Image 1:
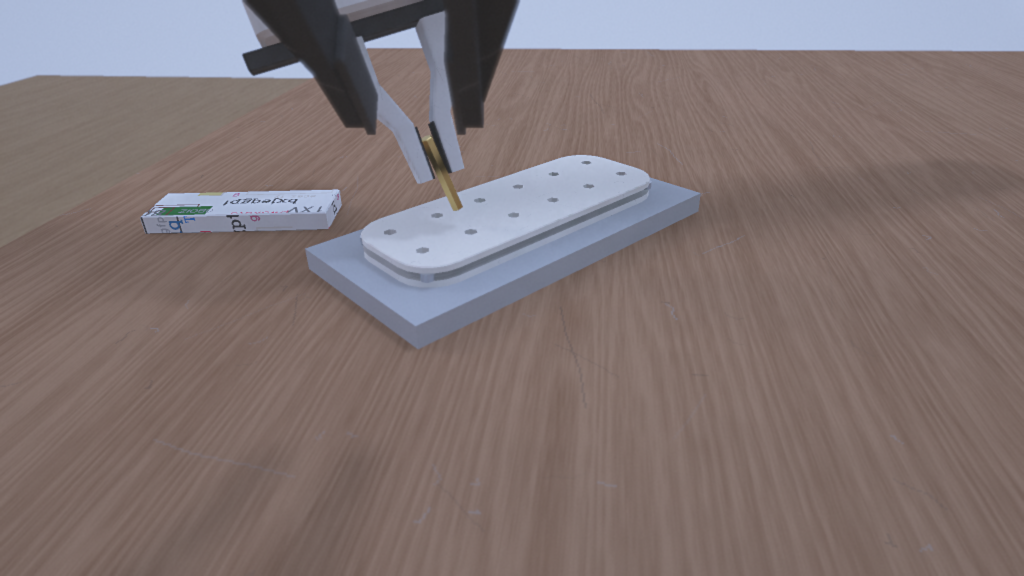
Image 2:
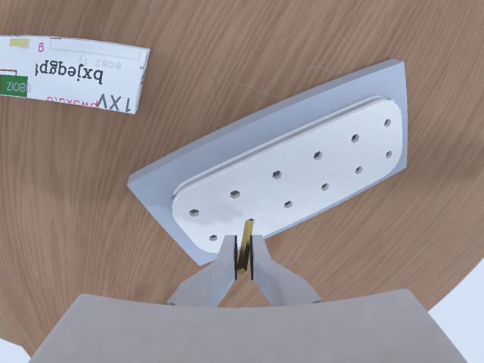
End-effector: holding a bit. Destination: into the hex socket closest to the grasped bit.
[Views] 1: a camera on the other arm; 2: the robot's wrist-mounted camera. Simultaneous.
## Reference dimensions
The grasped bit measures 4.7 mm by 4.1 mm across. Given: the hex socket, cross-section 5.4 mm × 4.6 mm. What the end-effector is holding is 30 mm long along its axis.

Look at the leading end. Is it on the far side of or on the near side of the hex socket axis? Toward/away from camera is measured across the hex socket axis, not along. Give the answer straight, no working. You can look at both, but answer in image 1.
Far side
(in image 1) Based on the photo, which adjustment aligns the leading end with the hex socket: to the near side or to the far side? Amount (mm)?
Near side, 6 mm
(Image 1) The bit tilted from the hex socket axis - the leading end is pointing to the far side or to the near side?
Far side
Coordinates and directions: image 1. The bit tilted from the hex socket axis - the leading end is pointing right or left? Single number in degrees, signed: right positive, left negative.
+19
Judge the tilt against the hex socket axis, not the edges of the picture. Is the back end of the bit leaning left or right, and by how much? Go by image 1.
Left, 19°
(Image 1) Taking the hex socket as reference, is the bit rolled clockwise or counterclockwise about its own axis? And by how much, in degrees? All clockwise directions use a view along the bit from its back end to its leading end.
Can't tell exactly from this view: somewhere between 28 degrees clockwise and 6 degrees counterclockwise. I'd look again from closer, or from another side.
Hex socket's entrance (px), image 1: (470, 231)
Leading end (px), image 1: (457, 208)
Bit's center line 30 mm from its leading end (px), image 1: (426, 138)
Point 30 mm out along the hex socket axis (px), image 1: (466, 155)
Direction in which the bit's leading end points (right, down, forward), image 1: [0.33, 0.76, 0.56]
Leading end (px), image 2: (249, 222)
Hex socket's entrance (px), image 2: (250, 222)
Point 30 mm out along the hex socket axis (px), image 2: (265, 266)
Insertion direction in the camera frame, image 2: [-0.20, -0.56, 0.80]
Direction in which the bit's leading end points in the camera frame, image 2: [0.13, -0.55, 0.83]
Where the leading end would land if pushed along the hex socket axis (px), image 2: (245, 213)
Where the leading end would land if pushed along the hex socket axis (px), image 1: (459, 225)
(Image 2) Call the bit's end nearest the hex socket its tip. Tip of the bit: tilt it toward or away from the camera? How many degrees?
Toward, 6°
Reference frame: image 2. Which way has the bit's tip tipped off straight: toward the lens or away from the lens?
Away from the lens, by 6°.
